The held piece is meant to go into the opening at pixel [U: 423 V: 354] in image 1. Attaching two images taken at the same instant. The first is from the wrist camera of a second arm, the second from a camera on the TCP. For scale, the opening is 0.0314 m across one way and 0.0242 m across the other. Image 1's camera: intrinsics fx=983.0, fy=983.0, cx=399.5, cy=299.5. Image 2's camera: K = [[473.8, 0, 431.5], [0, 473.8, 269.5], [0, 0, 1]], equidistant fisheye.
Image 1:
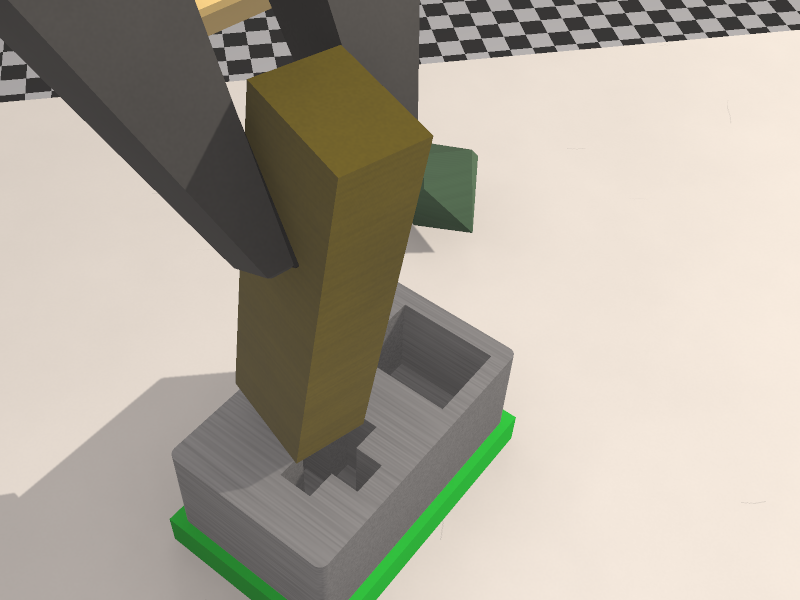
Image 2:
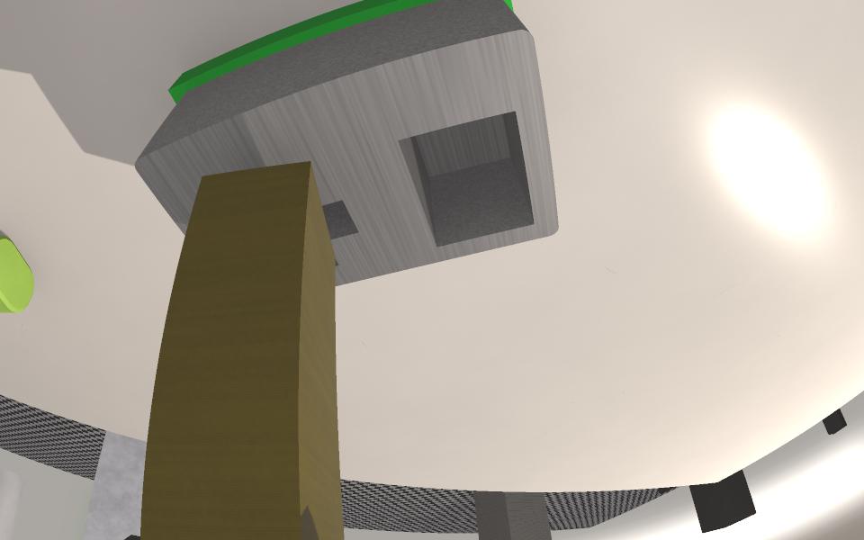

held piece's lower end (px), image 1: (299, 403)
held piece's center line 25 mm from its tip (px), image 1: (306, 350)
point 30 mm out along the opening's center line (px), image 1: (429, 284)
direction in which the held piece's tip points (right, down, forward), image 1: [-0.15, 0.60, 0.78]
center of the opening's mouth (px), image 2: (472, 185)
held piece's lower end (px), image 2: (273, 220)
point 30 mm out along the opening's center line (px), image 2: (495, 289)
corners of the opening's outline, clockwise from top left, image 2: (397, 140), (515, 110), (534, 224), (436, 247)
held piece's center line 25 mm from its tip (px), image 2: (261, 327)
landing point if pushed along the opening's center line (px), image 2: (280, 192)
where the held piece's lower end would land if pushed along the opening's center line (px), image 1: (300, 423)
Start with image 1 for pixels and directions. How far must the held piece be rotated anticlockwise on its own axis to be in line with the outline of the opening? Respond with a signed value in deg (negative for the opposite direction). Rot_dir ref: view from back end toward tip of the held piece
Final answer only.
14
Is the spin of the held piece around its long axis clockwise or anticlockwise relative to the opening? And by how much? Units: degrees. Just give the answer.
14° clockwise
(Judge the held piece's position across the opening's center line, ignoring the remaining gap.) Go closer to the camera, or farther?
Farther.
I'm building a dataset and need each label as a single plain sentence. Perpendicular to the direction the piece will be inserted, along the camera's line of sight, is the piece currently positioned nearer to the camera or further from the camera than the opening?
It is positioned nearer to the camera.
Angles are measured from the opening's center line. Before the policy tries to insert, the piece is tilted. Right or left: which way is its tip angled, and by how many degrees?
Left, 6 degrees
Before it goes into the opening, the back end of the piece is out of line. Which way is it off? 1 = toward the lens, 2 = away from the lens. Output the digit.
1
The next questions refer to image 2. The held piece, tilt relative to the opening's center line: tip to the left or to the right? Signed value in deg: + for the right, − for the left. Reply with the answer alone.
-3
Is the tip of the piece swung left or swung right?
It's swung left.
